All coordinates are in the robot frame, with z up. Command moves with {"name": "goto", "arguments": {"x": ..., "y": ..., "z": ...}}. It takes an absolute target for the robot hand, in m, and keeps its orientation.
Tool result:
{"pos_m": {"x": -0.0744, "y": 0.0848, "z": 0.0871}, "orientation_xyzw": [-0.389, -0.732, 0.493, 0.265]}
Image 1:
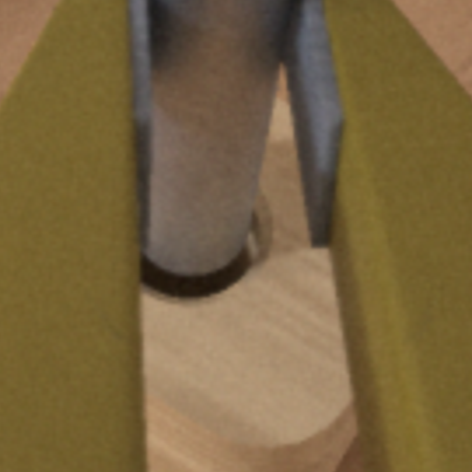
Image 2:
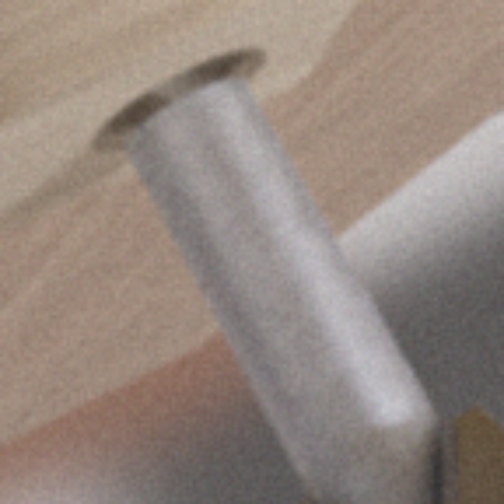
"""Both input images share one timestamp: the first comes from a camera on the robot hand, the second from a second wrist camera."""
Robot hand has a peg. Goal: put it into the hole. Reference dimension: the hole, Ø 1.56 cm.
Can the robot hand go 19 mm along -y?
{"name": "goto", "arguments": {"x": -0.0744, "y": 0.0658, "z": 0.0871}}
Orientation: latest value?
[-0.389, -0.732, 0.493, 0.265]
